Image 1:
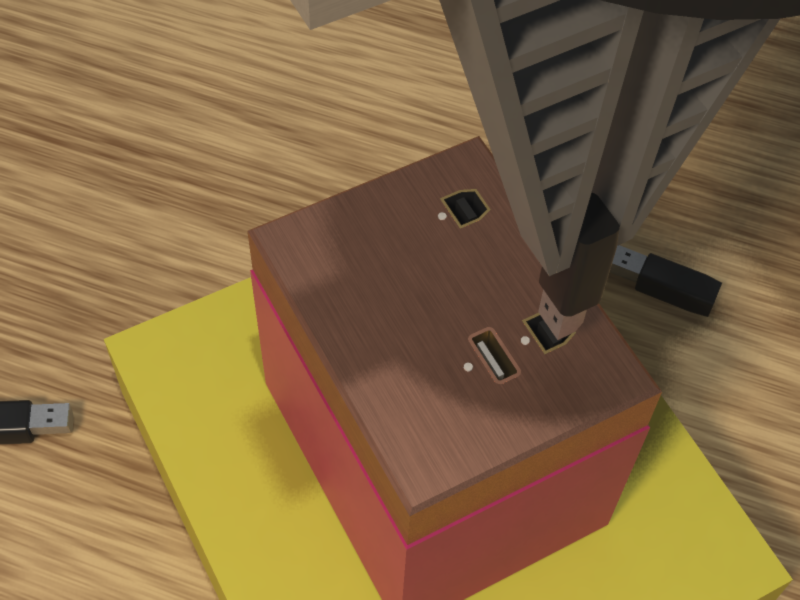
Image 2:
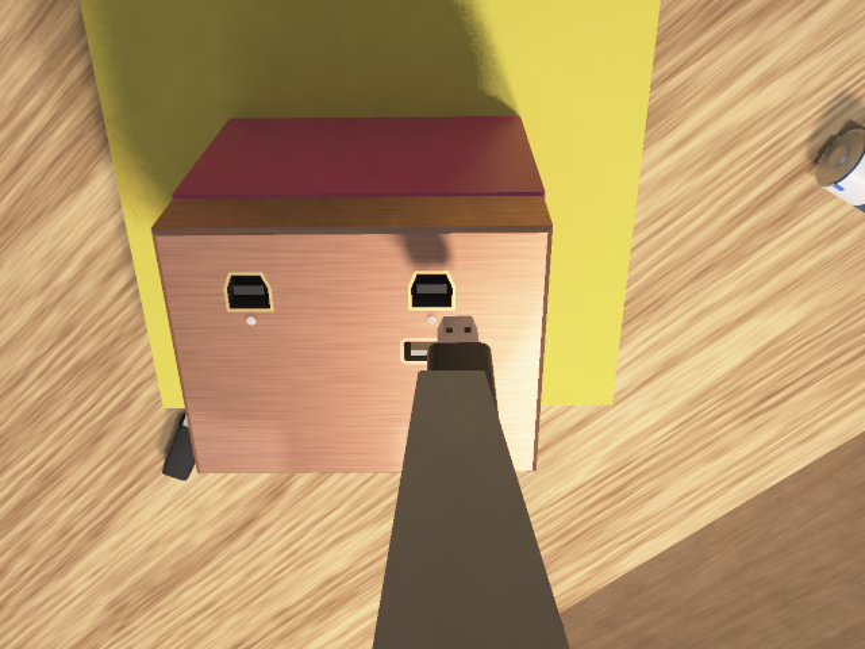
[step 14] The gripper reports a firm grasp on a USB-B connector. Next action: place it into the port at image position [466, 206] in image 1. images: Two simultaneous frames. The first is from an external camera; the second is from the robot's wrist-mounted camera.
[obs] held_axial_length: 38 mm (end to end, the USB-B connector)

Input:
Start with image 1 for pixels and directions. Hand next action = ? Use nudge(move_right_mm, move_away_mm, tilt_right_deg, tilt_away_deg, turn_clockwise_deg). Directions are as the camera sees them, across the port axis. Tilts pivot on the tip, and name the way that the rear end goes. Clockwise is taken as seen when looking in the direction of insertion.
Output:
nudge(-26.0, 35.5, 0, 0, 0)
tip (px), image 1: (562, 319)
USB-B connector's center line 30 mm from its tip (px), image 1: (582, 241)
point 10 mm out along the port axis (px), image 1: (469, 181)
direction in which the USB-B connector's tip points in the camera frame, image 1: [-0.02, 0.53, 0.85]
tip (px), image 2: (457, 331)
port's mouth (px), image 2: (247, 292)
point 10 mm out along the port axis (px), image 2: (238, 315)
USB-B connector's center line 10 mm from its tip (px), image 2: (458, 358)
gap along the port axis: 13.4 mm
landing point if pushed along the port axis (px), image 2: (455, 299)
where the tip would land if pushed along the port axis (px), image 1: (554, 350)
